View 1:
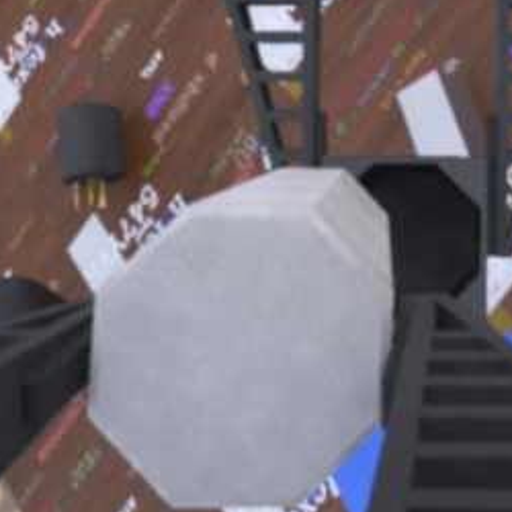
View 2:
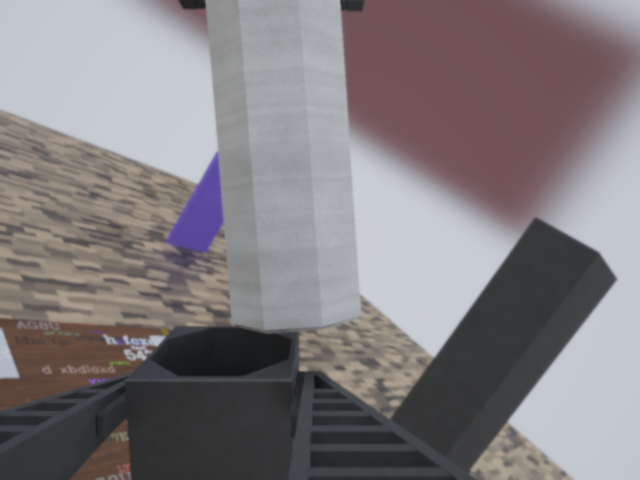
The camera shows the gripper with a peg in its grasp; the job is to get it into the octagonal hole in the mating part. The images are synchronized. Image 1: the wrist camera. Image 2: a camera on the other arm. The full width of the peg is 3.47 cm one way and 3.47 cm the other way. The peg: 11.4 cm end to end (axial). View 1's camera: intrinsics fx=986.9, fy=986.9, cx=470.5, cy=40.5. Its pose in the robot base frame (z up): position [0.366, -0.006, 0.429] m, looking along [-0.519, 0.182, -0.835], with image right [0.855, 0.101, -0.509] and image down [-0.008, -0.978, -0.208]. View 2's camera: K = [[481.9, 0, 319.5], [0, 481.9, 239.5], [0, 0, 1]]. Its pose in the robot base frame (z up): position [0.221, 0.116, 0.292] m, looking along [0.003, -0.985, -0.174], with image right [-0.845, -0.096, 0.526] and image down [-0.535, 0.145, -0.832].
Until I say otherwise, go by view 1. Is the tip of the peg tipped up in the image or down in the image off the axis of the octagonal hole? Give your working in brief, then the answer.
Tip at (310, 244)
50 mm back along its center line: (291, 276)
If it were straight, that would be at (272, 249)
The difference has a component of 26.5 px down in the image
At about 5.66 px/mm, that's 26.5 / 5.66 = 4.7 mm
Its rear end leans asin(4.7 / 50) = 5° that way, so its tip points up in the image
Answer: Up
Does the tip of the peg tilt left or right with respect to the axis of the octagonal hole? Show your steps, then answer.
Tip at (310, 244)
50 mm back along its center line: (291, 276)
If it were straight, that would be at (272, 249)
The difference has a component of 19.7 px right
At about 5.54 px/mm, that's 19.7 / 5.54 = 3.6 mm
Its rear end leans asin(3.6 / 50) = 4° that way, so its tip points left
Answer: Left
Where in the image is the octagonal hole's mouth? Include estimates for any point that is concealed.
(403, 240)
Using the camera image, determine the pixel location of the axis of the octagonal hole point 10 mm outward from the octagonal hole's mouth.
(401, 241)
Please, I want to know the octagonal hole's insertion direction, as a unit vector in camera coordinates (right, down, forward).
[-0.02, 0.18, 0.98]
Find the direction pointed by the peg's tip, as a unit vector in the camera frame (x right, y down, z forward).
[-0.09, 0.09, 0.99]
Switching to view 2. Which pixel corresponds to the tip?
(298, 317)
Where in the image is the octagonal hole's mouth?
(224, 348)
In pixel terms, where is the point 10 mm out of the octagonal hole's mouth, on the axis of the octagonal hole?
(223, 314)
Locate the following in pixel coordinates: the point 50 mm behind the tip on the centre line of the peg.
(285, 139)
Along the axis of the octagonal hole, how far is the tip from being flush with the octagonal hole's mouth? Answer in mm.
8.9 mm
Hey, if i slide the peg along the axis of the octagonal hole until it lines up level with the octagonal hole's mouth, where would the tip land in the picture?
(298, 347)
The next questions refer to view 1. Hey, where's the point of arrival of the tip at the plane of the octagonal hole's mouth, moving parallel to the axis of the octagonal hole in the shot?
(315, 243)
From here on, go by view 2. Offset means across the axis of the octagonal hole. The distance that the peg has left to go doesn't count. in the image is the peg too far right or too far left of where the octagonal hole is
too far right
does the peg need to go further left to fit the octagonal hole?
yes
